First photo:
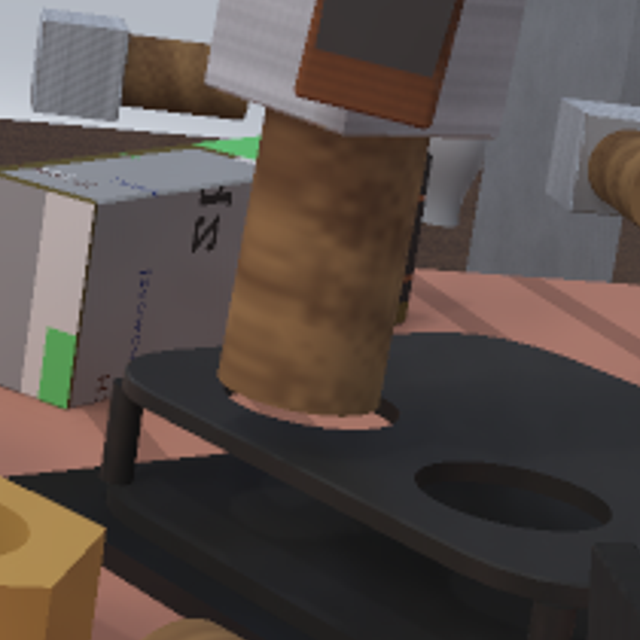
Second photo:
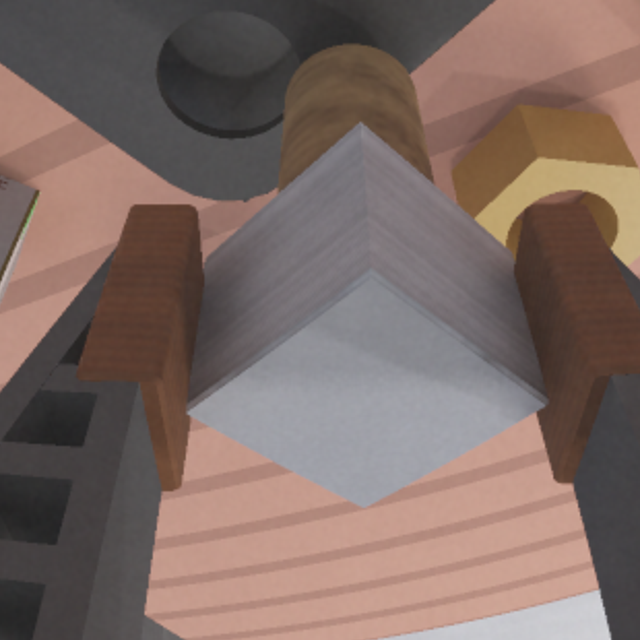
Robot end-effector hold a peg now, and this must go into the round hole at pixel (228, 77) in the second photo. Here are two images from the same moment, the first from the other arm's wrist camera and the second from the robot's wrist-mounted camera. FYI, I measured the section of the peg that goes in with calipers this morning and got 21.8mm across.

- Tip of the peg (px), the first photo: (298, 389)
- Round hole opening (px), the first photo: (311, 400)
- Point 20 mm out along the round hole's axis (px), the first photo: (332, 265)
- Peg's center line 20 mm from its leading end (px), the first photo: (324, 245)
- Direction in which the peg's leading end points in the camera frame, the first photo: [-0.16, 0.97, 0.18]
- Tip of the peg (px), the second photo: (351, 103)
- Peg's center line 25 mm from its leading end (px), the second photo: (356, 192)
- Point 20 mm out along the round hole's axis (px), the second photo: (215, 141)
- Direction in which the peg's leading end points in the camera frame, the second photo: [0.01, -0.58, 0.82]
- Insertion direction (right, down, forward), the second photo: [0.01, -0.60, 0.80]
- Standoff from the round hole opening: 7.2 mm
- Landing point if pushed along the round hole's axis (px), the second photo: (349, 82)
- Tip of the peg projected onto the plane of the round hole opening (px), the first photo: (290, 439)

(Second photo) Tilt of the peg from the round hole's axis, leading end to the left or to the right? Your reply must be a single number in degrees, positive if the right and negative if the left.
0

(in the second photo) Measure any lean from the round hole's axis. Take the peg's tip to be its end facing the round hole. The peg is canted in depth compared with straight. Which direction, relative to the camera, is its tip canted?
Away from the camera

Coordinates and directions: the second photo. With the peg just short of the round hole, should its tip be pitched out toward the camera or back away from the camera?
Out toward the camera

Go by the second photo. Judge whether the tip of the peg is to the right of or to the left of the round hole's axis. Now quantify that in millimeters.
21.0 mm right

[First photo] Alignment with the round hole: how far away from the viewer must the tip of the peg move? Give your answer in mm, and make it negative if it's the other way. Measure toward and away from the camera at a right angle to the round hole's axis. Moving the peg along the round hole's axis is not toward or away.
20.9
